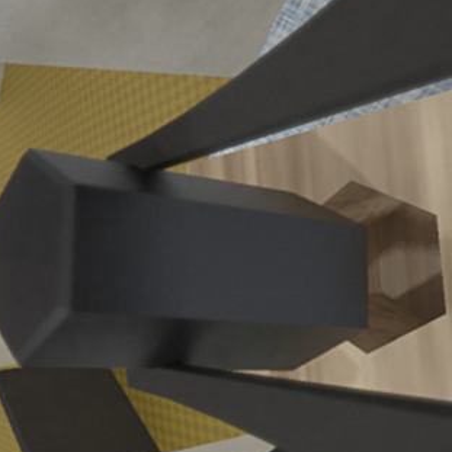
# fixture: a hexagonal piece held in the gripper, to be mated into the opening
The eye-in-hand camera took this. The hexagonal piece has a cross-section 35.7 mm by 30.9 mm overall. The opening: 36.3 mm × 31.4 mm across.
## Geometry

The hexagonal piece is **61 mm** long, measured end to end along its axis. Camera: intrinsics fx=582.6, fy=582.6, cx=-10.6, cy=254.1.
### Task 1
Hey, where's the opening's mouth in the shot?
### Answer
(359, 267)

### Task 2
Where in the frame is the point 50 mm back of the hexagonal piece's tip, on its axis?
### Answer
(78, 259)

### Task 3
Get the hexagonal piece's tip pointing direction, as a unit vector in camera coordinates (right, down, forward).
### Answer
[0.93, 0.09, 0.36]

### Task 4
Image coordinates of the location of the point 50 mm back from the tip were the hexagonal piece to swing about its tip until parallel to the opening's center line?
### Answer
(78, 304)

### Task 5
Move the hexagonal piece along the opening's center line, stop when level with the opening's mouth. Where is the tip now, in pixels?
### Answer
(353, 274)

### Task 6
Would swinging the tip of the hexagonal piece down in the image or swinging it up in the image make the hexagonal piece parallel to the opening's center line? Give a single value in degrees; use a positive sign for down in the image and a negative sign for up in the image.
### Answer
-9

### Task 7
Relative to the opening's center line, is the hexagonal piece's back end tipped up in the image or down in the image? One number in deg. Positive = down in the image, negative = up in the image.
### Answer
-9

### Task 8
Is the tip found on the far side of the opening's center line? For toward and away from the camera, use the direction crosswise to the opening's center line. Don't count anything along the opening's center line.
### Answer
yes

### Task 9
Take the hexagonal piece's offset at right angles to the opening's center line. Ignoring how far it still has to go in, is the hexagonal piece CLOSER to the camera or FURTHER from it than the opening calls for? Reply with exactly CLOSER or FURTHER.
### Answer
FURTHER

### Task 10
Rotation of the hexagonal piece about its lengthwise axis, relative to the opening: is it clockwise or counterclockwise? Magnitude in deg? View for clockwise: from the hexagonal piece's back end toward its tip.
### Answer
counterclockwise, 1°
